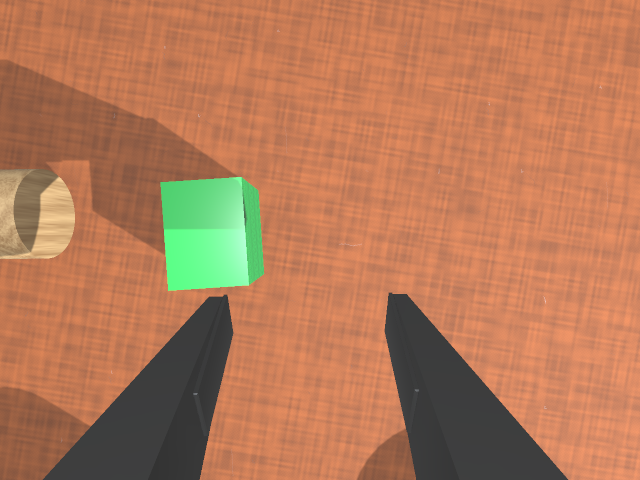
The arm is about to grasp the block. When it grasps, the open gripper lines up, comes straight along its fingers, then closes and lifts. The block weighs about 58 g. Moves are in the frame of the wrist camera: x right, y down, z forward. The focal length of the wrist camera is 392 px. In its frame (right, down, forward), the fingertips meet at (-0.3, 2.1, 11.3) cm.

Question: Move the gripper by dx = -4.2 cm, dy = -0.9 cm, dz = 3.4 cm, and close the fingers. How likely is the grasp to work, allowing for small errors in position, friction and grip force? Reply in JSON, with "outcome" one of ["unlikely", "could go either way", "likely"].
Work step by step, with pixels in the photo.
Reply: Open fingertips: (139, 274) and (259, 272)
Their height above the table: 5.6 cm
Way in: clear.
Between the pads: nothing. They close 0.6 cm short of it.
Answer: {"outcome": "unlikely"}

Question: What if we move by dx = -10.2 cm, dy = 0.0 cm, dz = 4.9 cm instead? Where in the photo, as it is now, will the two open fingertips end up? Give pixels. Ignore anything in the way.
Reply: (12, 291) and (121, 290)

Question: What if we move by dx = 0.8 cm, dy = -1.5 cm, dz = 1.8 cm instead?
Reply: (267, 260) and (401, 258)

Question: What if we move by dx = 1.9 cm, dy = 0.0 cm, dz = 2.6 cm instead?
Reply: (300, 300) and (426, 298)
